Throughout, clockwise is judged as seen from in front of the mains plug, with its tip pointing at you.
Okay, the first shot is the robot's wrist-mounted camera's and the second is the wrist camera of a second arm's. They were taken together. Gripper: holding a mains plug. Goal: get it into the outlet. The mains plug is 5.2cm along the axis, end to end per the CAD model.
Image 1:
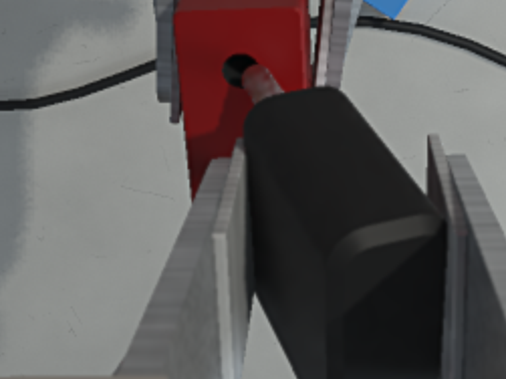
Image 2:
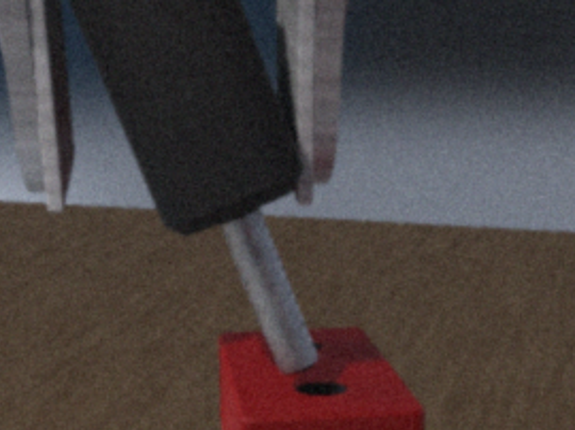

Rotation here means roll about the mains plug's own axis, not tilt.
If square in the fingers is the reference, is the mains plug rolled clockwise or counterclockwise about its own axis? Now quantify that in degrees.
Counterclockwise, 0.9°
